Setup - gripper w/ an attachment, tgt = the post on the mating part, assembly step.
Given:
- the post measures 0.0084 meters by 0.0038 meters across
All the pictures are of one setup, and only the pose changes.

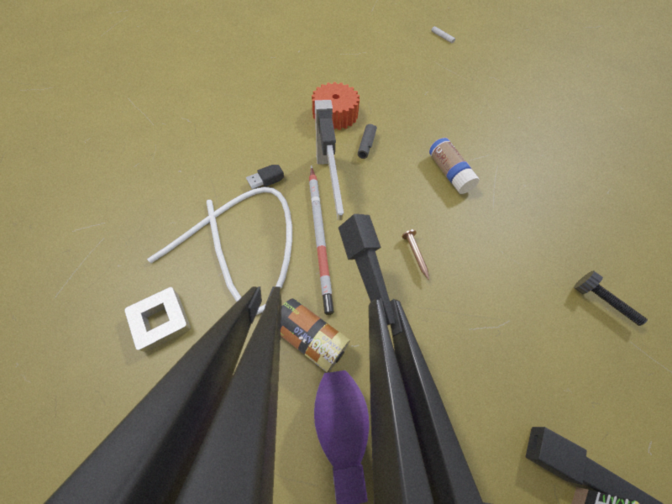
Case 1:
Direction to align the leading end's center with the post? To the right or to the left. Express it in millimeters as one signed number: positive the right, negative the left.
-8
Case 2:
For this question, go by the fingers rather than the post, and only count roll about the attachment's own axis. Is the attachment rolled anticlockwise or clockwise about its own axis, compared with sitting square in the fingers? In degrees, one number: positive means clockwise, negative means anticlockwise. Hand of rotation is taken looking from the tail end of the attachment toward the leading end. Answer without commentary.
9
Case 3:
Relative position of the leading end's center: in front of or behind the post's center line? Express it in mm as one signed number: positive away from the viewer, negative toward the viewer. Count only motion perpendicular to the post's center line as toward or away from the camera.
2
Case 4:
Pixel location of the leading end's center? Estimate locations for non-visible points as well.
[353, 221]
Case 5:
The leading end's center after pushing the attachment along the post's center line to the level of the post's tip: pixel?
[352, 216]

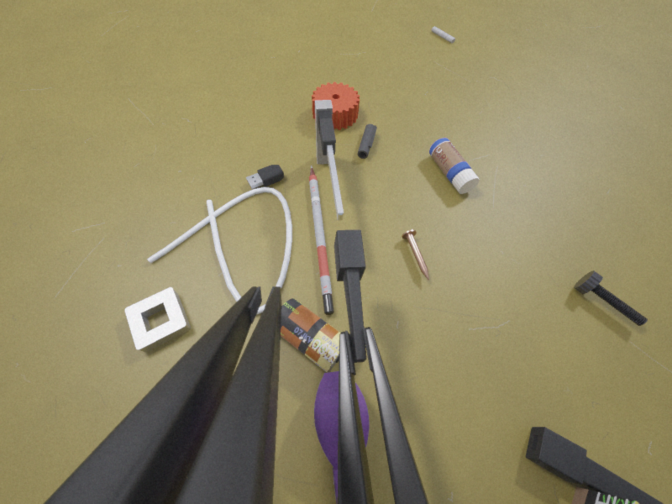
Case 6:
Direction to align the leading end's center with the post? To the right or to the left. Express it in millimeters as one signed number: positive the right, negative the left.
-2
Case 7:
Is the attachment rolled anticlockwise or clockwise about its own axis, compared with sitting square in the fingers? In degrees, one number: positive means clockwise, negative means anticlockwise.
17
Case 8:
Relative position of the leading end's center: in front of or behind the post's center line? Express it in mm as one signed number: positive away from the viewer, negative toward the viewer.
-13
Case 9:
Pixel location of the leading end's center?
[347, 238]
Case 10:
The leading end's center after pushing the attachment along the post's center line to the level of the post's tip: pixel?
[341, 206]

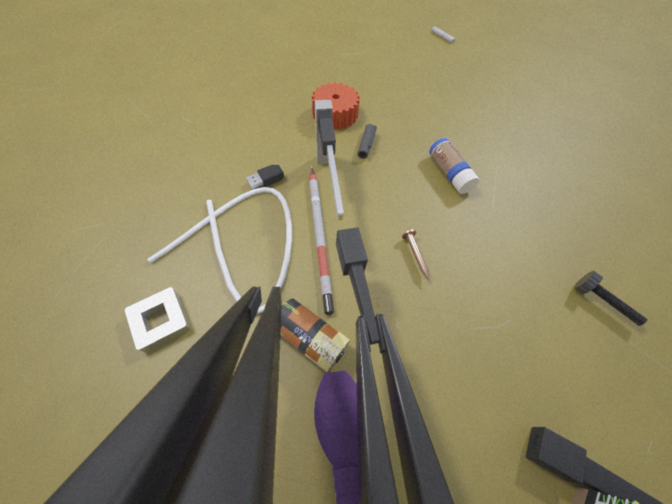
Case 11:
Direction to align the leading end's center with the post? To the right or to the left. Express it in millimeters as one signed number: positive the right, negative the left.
-2
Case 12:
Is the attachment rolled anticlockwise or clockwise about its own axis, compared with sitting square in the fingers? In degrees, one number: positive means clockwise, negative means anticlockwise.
-2
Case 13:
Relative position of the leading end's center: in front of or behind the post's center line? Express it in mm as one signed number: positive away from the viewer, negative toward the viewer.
4
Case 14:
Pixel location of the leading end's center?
[346, 236]
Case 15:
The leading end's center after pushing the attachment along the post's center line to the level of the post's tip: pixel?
[344, 220]

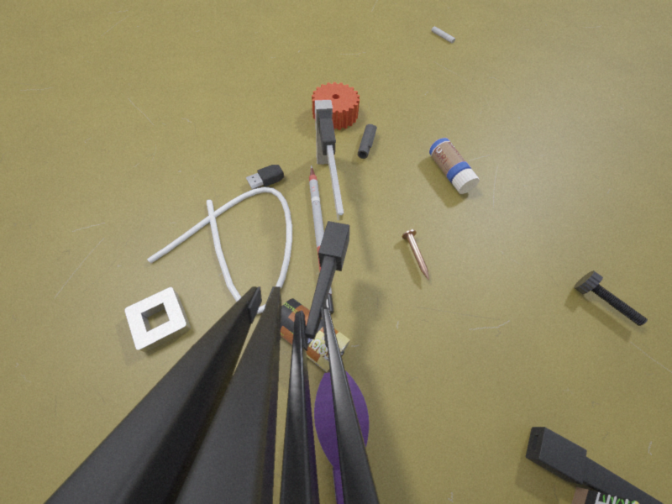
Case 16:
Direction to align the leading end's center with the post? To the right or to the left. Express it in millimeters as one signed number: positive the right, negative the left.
3
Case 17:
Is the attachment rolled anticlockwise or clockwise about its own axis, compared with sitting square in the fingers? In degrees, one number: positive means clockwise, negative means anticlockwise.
4
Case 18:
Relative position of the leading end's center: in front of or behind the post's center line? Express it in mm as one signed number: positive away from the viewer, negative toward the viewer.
-1
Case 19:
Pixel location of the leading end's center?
[338, 230]
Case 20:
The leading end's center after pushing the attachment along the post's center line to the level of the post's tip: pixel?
[336, 217]

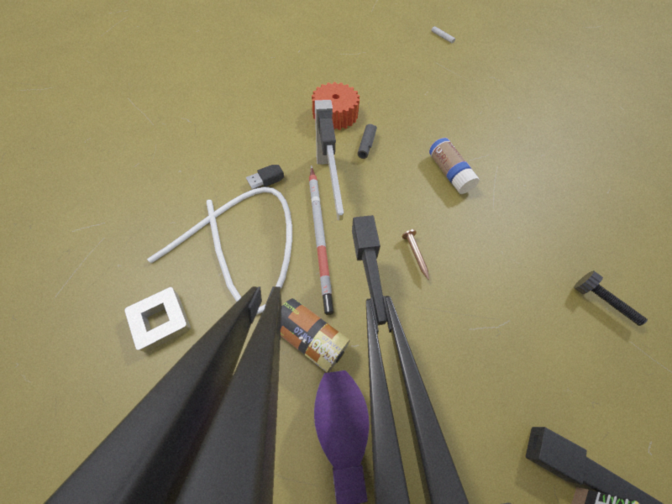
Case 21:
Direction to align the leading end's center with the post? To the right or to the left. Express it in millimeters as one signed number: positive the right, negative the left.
-14
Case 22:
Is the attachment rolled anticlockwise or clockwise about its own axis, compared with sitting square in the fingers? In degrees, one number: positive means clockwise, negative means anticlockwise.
5
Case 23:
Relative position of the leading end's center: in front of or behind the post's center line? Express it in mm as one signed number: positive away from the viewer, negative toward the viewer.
12
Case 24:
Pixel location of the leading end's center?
[362, 223]
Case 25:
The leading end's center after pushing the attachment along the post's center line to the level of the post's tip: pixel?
[362, 223]

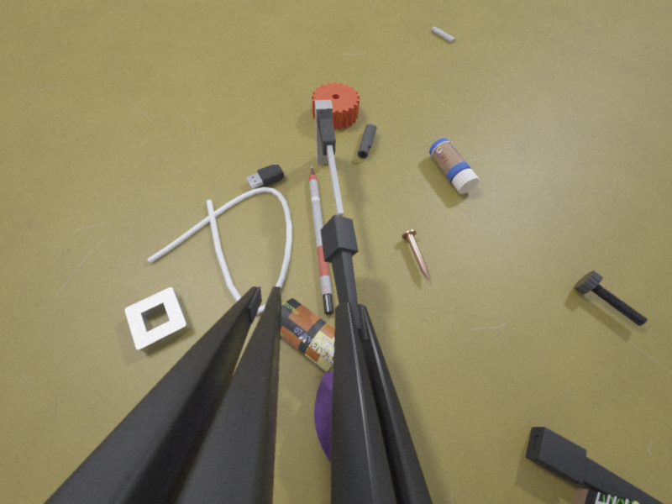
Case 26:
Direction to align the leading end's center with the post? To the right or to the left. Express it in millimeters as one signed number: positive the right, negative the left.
4
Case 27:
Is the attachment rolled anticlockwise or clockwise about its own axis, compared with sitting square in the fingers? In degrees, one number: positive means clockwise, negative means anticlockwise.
-13
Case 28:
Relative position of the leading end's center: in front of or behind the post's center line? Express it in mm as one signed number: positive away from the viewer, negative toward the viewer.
-2
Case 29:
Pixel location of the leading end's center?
[336, 224]
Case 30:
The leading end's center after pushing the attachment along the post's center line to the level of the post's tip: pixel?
[334, 216]

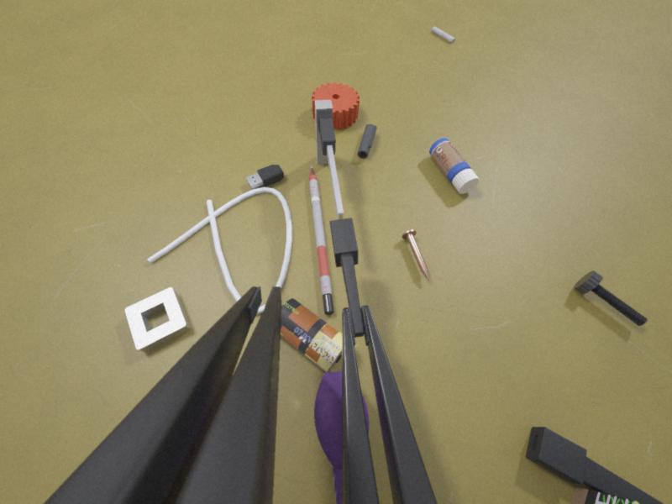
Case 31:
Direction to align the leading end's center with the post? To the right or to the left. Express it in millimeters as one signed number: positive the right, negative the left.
0
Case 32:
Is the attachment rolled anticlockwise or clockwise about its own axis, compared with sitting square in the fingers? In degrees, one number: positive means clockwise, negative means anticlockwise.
-5
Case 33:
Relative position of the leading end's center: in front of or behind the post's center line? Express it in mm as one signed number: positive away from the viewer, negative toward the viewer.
-2
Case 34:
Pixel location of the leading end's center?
[341, 227]
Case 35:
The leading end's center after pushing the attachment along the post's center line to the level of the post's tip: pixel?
[339, 216]

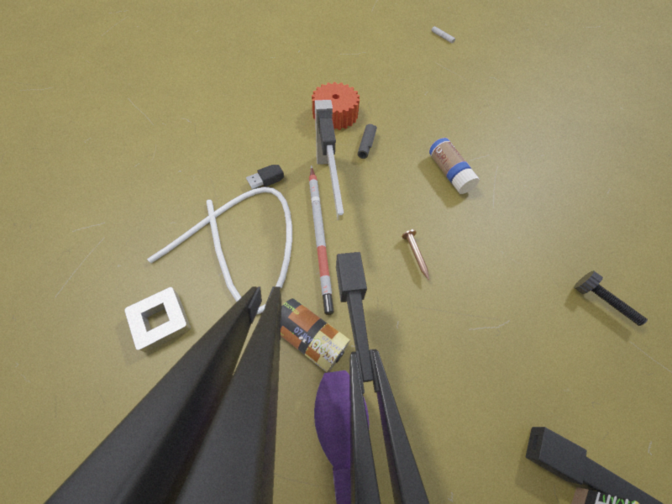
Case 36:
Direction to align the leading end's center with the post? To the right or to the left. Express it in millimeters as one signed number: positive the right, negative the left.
0
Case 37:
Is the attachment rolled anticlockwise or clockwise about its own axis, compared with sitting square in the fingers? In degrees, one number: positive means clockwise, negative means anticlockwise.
0
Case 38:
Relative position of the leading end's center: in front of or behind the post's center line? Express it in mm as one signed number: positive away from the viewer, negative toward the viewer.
0
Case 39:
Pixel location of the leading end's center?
[347, 259]
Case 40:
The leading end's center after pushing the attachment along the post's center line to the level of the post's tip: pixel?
[340, 217]
